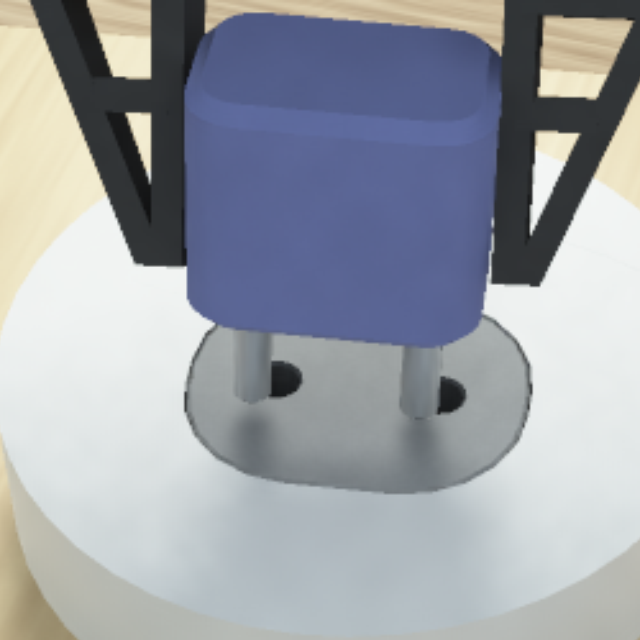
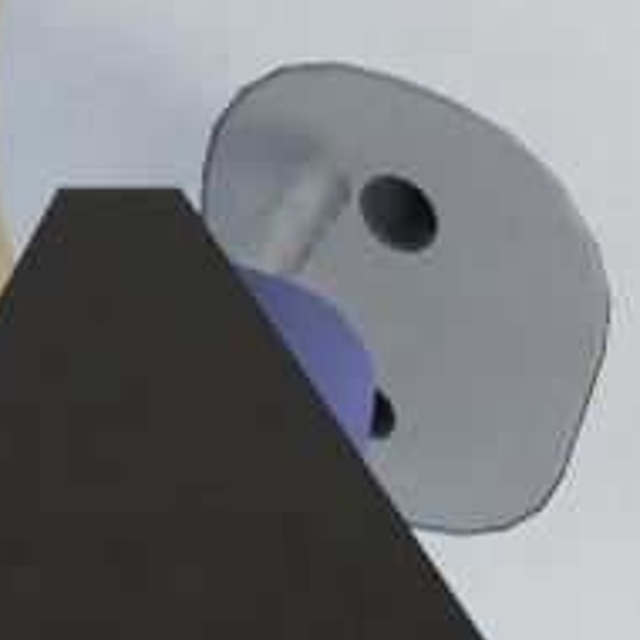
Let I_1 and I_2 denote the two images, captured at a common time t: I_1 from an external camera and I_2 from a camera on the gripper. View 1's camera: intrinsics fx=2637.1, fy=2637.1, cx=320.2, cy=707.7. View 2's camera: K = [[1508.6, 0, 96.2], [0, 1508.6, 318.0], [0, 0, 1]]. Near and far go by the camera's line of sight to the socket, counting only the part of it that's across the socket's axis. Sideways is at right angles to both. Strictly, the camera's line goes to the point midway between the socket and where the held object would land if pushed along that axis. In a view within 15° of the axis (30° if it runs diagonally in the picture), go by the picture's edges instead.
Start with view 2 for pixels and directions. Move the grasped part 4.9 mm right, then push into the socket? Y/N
No. Swing the grasped part's tail end 8° left, pivoting on its tip. Then make that move, and push it straight in.
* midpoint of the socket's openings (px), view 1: [358, 387]
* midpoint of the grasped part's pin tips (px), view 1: [335, 402]
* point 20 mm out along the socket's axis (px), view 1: [355, 256]
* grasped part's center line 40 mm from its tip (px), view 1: [345, 92]
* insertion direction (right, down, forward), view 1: [0.03, 0.62, 0.79]
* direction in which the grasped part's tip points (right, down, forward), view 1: [-0.02, 0.71, 0.70]
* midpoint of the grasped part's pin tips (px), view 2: [314, 284]
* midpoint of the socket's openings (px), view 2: [378, 317]
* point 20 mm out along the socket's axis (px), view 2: [222, 480]
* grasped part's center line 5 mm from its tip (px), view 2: [285, 326]
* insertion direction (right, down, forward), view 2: [0.61, -0.53, 0.59]
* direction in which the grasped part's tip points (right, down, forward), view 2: [0.50, -0.60, 0.62]
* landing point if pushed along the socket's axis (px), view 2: [328, 271]
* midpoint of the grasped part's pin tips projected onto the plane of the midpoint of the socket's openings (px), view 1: [335, 413]
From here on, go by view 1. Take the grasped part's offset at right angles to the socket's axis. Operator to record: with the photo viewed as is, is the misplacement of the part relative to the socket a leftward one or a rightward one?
Leftward
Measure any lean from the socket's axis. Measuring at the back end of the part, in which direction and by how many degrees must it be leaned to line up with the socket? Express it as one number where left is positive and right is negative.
+3°
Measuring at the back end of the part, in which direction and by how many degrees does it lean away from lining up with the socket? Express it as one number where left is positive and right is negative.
-3°
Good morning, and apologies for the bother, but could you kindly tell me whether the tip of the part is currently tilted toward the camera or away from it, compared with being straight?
Toward
